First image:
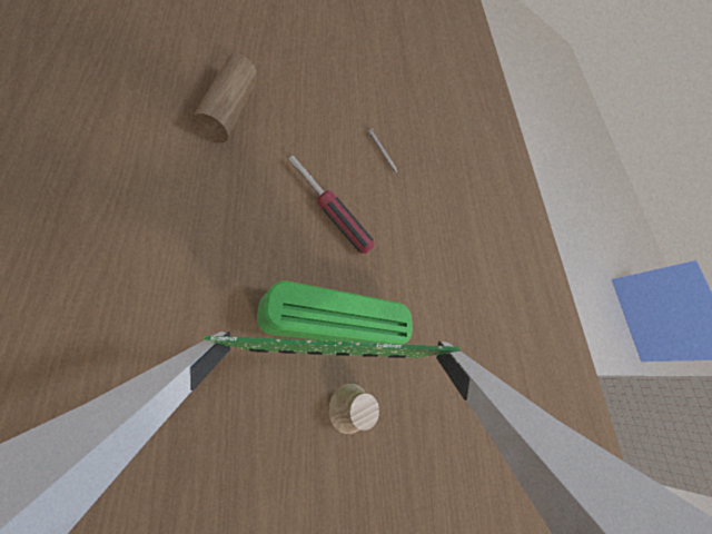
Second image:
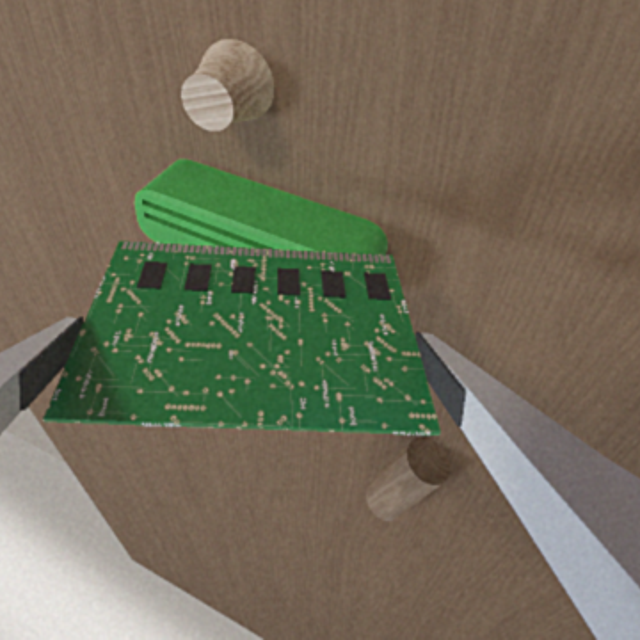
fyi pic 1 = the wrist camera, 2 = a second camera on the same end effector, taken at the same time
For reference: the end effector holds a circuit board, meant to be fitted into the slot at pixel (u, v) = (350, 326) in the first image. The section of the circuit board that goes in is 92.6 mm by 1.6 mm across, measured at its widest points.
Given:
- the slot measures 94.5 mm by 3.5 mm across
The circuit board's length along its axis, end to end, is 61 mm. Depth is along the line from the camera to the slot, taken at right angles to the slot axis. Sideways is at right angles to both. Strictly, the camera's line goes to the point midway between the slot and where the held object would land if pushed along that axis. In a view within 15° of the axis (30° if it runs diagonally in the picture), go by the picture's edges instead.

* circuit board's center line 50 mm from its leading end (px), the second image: [248, 384]
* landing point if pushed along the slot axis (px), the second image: [282, 215]
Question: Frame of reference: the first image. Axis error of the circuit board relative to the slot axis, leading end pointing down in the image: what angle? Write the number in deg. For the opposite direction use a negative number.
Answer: +5.5
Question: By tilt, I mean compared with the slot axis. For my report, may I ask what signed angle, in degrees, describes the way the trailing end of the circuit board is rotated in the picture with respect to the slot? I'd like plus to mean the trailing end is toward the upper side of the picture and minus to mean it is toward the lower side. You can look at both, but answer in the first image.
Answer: +5.5°
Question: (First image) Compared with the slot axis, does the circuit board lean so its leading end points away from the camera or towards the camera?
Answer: away
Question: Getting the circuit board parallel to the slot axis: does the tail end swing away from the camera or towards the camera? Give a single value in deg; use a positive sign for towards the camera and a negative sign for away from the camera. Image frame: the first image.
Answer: -23.3
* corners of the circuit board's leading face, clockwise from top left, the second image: [126, 240], [385, 254], [384, 257], [126, 244]
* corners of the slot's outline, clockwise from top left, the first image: [282, 314], [406, 332], [406, 337], [281, 320]
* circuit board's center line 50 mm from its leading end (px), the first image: [335, 345]
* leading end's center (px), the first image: [335, 353]
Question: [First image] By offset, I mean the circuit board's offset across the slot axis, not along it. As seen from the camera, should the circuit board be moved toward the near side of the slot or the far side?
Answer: far
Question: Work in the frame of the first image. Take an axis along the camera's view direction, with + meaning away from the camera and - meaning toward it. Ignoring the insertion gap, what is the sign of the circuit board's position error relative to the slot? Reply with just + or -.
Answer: -
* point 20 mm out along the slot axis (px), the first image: [365, 322]
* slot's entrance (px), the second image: [237, 237]
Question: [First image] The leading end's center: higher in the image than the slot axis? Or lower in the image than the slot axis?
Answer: lower
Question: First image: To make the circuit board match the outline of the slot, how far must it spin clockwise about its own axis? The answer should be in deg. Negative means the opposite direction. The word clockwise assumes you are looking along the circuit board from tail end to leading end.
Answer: +1.0
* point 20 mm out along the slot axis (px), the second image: [212, 269]
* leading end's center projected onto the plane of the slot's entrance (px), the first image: [322, 355]
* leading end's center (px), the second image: [257, 249]
